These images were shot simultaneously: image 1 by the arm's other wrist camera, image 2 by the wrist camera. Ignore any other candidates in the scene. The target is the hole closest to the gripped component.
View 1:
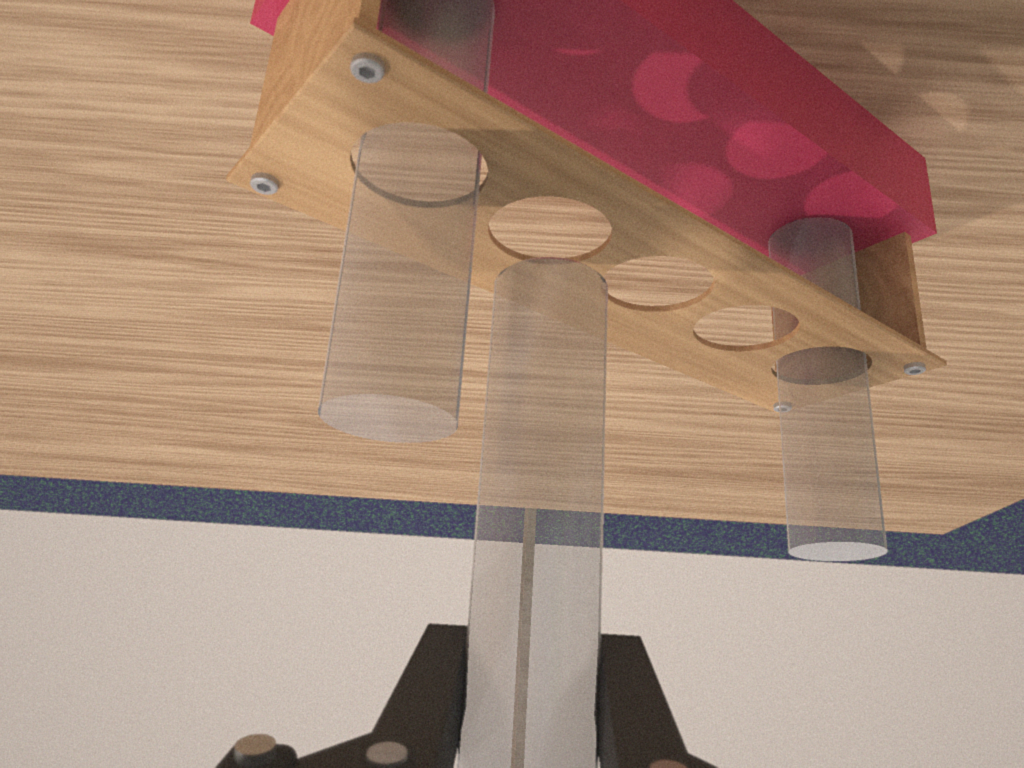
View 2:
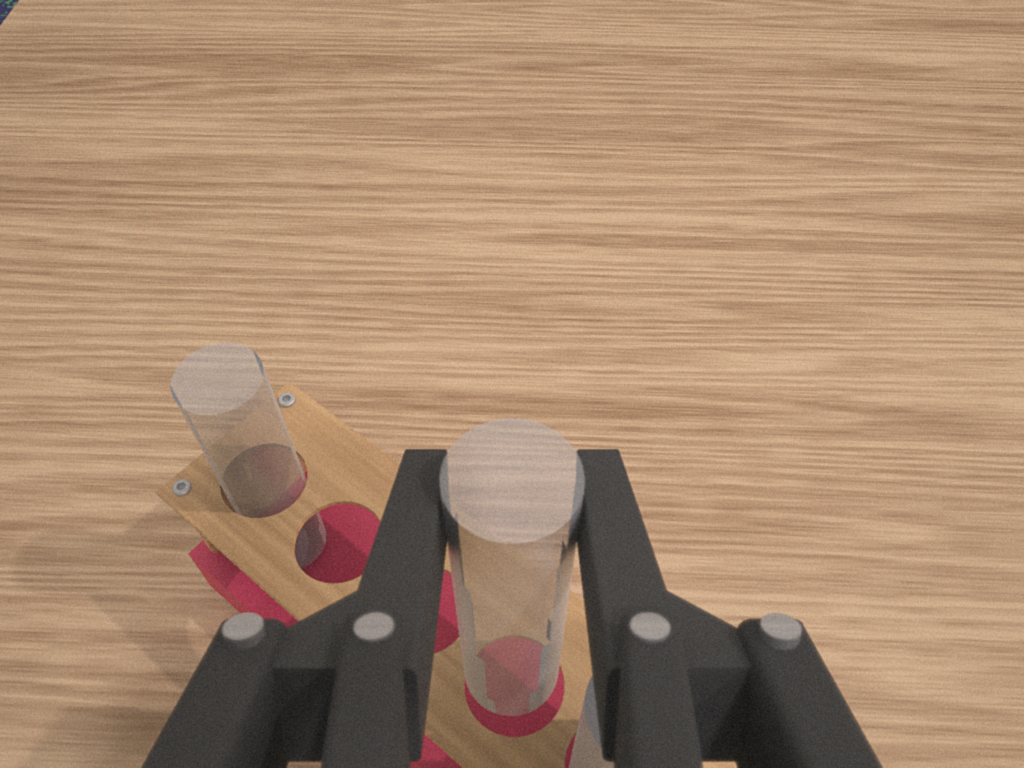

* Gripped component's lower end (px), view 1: [551, 283]
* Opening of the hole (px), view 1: [549, 232]
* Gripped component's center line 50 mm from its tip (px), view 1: [538, 542]
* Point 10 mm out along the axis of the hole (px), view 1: [547, 277]
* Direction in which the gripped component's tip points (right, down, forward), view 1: [0.06, -0.92, 0.38]
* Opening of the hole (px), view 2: [514, 684]
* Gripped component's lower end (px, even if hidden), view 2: [511, 668]
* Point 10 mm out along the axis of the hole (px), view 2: [514, 670]
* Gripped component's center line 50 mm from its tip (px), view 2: [511, 578]
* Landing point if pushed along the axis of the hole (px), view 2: [511, 684]
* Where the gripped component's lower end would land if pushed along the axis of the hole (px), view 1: [553, 233]

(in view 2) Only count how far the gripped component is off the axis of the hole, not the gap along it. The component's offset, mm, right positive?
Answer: -0.7 mm

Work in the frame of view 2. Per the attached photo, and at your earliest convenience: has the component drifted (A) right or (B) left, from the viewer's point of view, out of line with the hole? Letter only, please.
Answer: B
